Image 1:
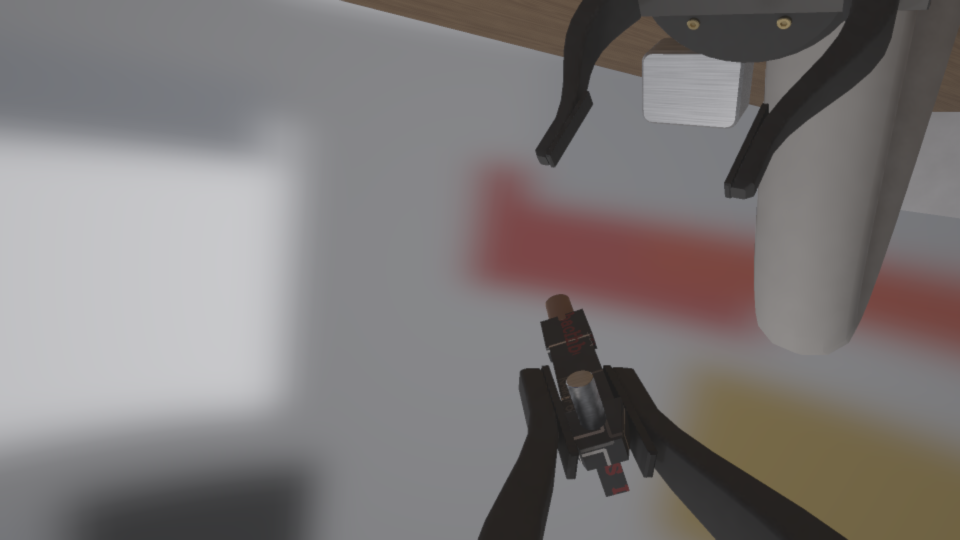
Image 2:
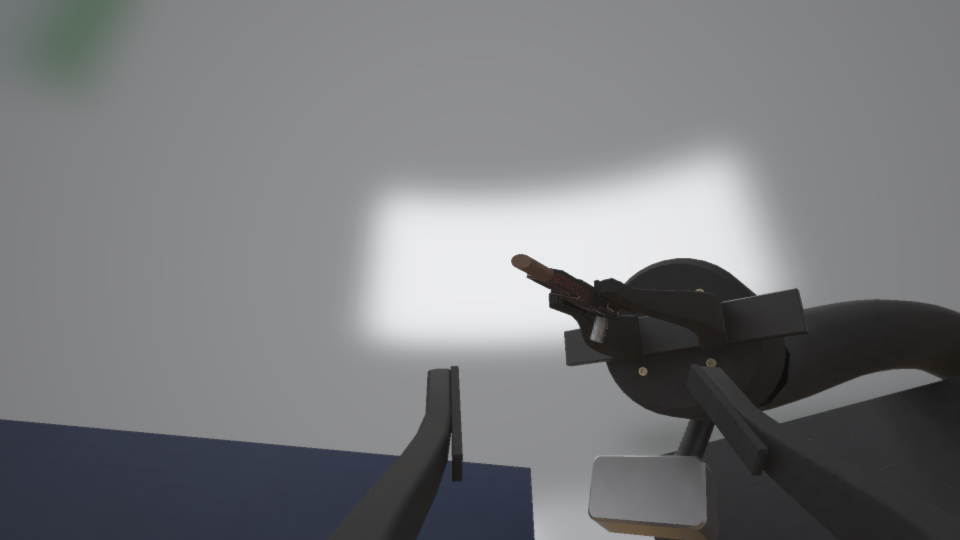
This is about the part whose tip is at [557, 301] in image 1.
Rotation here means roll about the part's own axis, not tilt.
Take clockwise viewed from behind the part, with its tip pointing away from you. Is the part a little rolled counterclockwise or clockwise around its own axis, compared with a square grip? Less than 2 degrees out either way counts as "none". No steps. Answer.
counterclockwise

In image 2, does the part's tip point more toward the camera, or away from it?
toward

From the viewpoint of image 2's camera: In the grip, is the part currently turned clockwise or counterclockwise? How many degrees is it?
clockwise, 21 degrees
